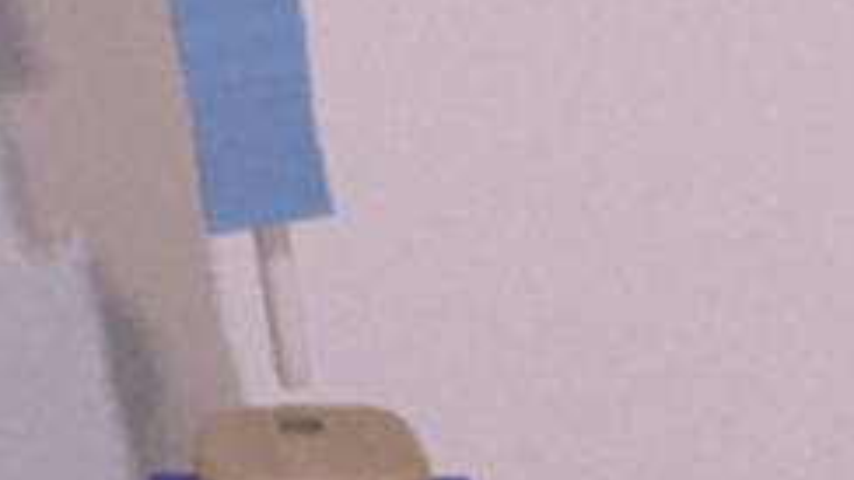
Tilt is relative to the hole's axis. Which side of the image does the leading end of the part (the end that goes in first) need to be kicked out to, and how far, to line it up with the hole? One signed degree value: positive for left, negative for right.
8.5°

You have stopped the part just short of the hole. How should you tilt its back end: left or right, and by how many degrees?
Right, 8.5°

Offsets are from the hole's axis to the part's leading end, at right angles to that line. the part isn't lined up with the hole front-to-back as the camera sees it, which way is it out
back, away from the camera
